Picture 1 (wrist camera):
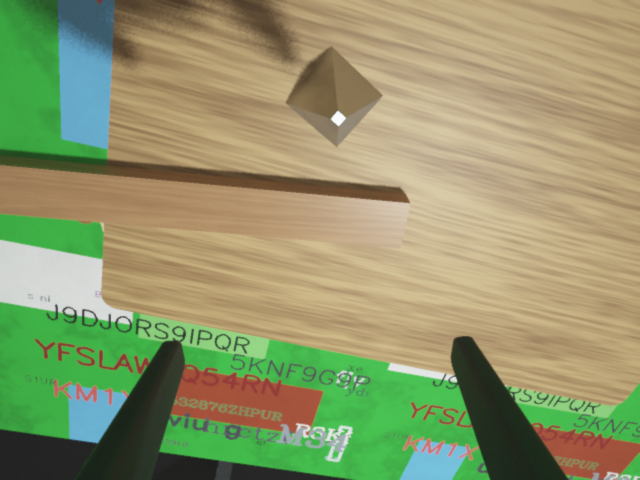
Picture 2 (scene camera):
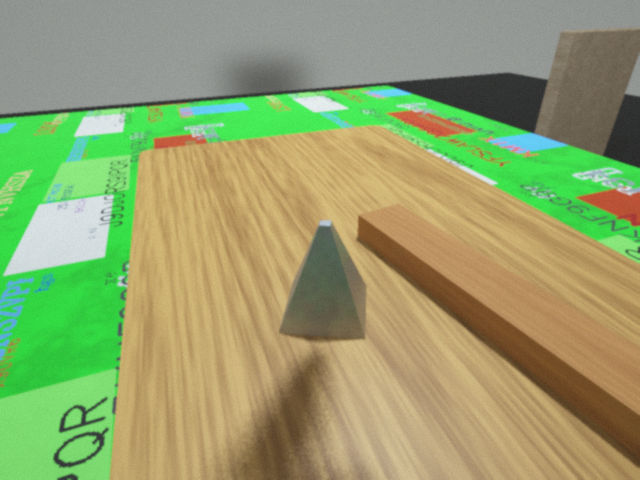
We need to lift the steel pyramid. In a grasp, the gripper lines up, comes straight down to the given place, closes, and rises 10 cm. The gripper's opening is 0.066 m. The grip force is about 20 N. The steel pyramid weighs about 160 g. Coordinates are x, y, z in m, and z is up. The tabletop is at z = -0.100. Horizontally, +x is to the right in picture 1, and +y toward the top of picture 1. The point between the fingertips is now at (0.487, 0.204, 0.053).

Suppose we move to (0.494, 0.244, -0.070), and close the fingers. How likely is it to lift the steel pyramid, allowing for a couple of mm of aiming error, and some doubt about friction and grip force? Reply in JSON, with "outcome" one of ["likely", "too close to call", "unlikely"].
{"outcome": "unlikely"}
